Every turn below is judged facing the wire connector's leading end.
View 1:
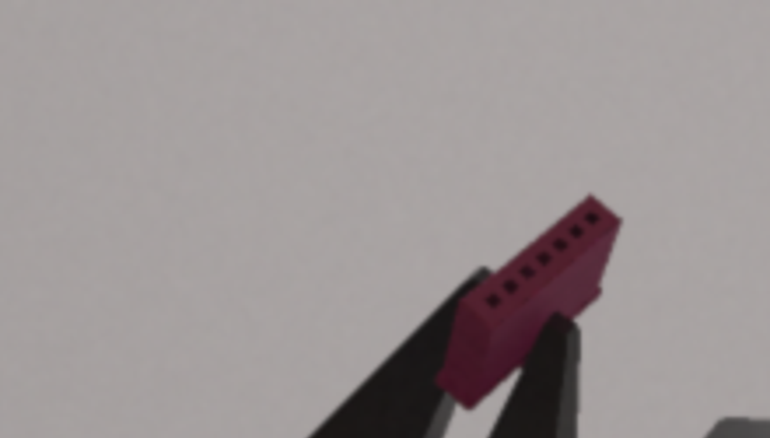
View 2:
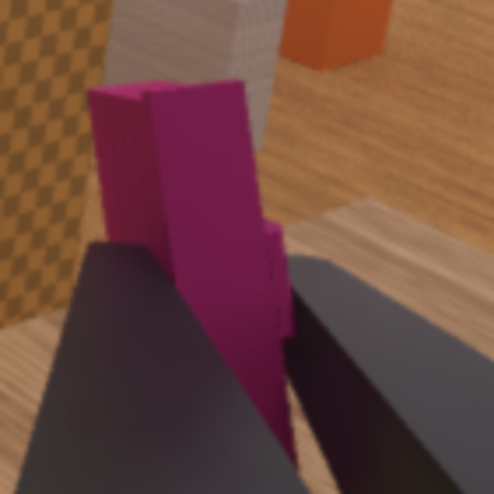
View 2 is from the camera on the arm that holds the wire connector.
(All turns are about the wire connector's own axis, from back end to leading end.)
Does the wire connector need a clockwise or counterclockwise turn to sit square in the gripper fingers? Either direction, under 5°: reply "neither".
counterclockwise
